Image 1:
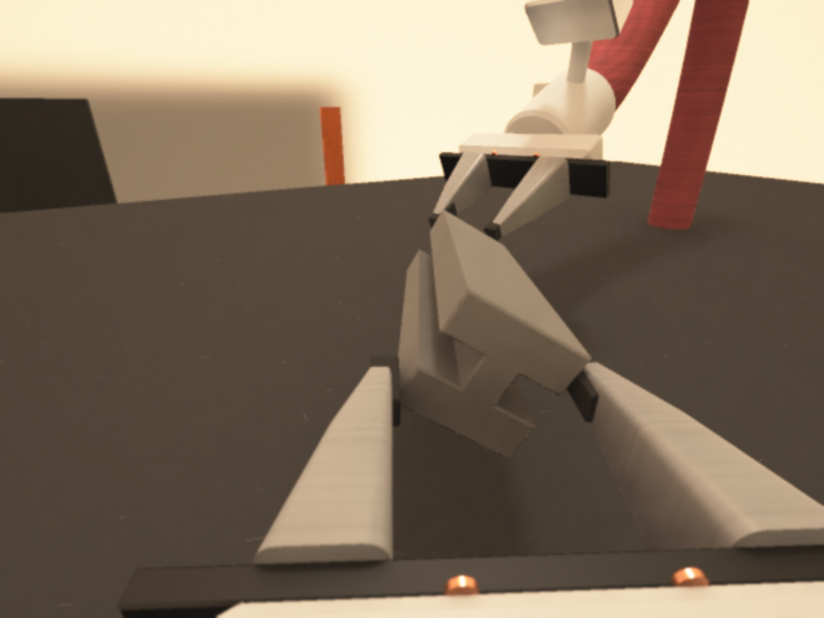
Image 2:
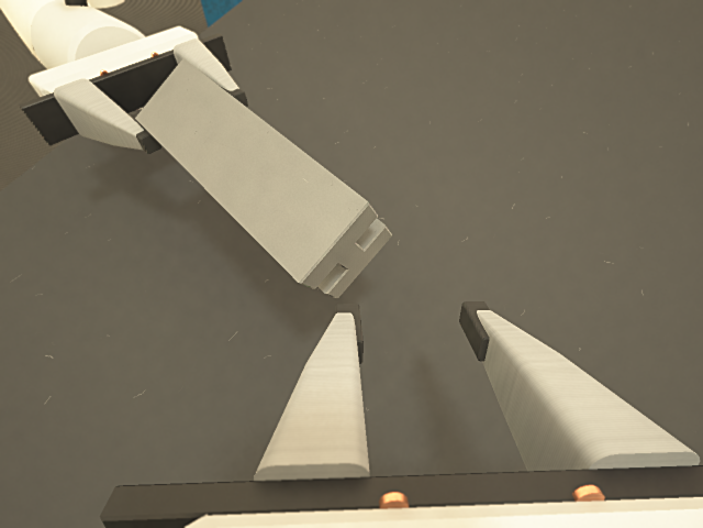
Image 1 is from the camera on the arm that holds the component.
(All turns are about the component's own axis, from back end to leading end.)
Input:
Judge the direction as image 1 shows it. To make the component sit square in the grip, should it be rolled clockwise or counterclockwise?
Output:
counterclockwise
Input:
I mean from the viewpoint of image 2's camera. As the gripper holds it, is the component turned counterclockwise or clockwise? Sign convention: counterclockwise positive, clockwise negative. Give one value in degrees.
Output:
29.9
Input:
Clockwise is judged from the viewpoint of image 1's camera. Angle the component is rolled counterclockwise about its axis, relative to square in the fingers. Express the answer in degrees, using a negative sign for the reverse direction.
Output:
-29.9
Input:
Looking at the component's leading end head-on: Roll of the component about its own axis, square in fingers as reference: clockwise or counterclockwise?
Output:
counterclockwise
